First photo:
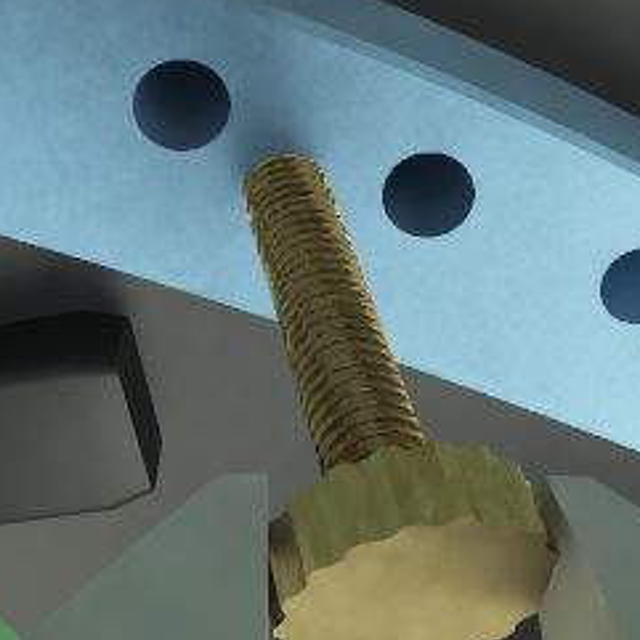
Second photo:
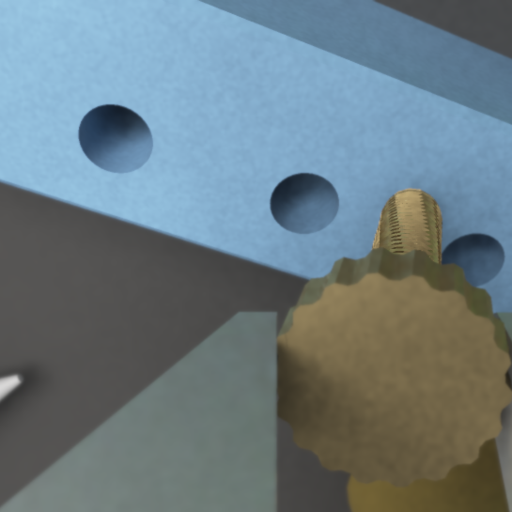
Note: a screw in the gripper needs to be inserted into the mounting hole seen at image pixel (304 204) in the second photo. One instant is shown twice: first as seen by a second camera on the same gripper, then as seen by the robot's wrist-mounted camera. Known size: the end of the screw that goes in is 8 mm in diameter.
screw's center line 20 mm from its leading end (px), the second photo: (403,271)
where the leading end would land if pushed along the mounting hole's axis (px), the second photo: (410,212)
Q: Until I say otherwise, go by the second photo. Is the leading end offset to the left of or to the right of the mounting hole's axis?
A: right
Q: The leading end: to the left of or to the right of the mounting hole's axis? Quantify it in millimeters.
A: 13.4 mm right
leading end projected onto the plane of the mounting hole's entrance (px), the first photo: (283,181)
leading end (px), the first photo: (283,185)
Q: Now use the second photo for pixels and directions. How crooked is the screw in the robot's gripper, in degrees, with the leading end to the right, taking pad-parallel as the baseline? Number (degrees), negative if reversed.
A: 11
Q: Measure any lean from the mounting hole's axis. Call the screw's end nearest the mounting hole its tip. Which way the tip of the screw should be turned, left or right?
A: It should be turned to the left.
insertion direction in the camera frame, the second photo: [-0.02, -0.66, 0.76]
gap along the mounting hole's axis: 1.2 mm
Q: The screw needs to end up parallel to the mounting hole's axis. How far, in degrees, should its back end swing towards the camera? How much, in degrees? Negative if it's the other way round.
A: -16
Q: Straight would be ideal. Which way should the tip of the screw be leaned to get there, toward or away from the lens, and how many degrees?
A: Toward the lens, 16°
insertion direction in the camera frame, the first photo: [-0.02, -0.65, 0.76]
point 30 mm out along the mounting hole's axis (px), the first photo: (482,353)
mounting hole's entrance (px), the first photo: (428,195)
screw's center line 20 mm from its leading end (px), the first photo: (330,327)
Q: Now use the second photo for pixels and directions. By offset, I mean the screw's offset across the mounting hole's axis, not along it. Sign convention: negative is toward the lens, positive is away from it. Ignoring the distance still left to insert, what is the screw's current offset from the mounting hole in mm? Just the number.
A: 3.8
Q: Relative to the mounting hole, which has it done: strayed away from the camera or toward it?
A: away
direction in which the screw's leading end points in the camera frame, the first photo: [-0.20, -0.80, 0.56]
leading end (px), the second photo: (411,217)
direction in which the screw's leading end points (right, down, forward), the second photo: [0.17, -0.45, 0.88]
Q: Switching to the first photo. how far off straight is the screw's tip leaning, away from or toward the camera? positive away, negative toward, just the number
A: -16°
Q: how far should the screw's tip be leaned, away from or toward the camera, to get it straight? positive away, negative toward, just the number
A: +16°
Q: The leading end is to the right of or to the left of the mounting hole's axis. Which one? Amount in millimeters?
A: 13.3 mm left
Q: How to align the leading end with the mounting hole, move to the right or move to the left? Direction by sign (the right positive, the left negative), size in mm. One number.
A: 13.3
